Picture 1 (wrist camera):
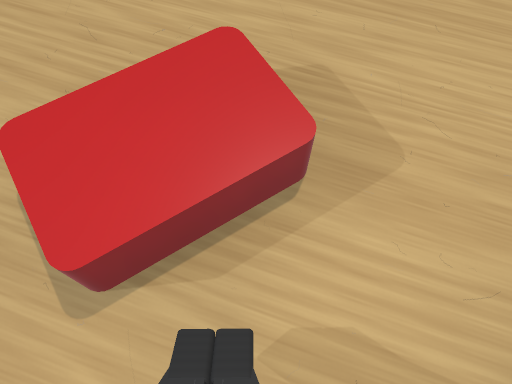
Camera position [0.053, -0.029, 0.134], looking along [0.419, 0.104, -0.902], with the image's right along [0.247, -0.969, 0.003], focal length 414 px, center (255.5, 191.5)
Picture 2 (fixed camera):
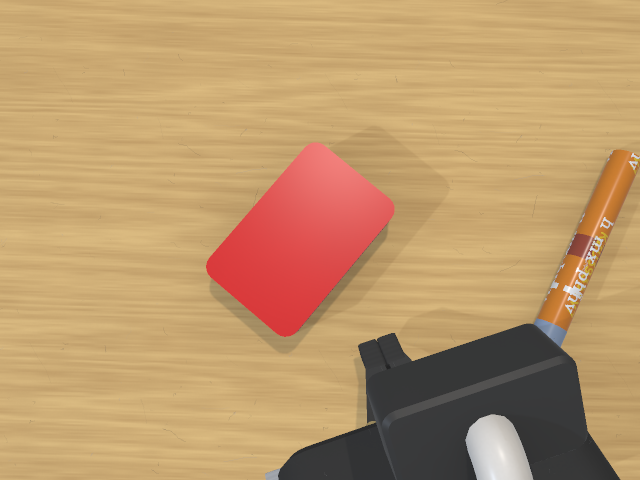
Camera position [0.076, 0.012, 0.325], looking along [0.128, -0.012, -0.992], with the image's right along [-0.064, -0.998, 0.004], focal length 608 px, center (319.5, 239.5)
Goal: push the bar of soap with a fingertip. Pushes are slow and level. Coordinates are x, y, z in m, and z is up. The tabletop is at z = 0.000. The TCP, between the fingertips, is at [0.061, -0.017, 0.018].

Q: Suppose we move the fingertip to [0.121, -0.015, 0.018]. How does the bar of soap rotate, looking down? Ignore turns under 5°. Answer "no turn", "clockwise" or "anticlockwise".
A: anticlockwise
